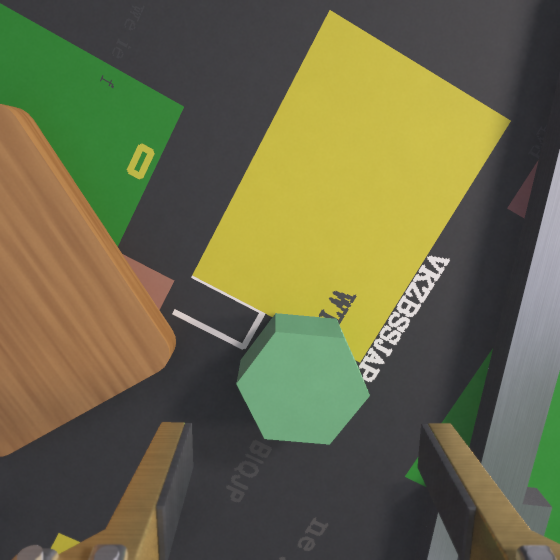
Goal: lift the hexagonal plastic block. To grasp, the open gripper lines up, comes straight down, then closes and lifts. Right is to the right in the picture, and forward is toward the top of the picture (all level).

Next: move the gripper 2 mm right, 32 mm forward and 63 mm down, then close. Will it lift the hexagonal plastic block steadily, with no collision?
No

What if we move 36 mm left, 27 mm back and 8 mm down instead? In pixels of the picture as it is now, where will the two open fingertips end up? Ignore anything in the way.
(95, 501) and (303, 501)

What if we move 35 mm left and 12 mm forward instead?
(77, 410) and (308, 411)
